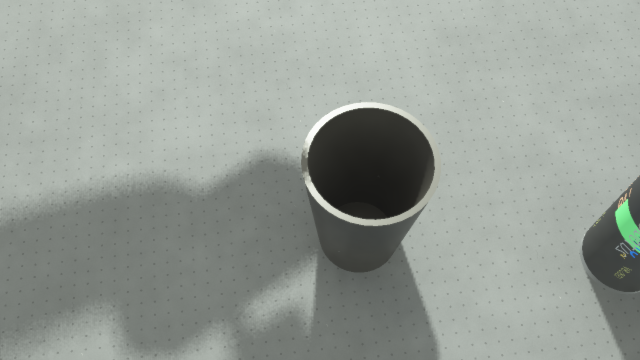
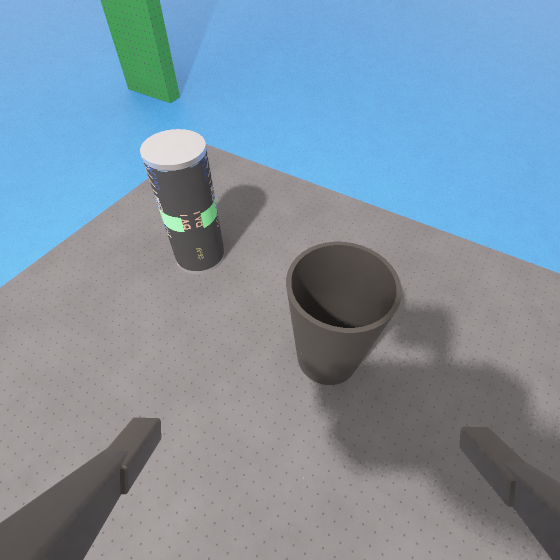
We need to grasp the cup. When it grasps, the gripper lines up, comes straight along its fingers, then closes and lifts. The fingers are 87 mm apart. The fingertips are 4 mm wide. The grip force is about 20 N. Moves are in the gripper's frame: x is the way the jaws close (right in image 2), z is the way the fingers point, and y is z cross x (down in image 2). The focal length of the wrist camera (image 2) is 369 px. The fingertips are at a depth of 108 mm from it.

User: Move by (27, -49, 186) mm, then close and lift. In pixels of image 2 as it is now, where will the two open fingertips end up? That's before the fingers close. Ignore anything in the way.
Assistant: (275, 247) and (387, 249)

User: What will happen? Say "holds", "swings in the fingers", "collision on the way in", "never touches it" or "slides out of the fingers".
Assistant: slides out of the fingers

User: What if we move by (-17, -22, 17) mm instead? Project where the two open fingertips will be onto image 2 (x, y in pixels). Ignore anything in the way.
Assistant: (126, 340) and (388, 346)

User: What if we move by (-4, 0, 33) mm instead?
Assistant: (181, 383) and (409, 389)

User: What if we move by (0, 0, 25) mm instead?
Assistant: (185, 393) and (426, 399)

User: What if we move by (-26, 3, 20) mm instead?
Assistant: (108, 406) and (357, 413)

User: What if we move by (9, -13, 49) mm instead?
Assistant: (221, 340) and (428, 344)
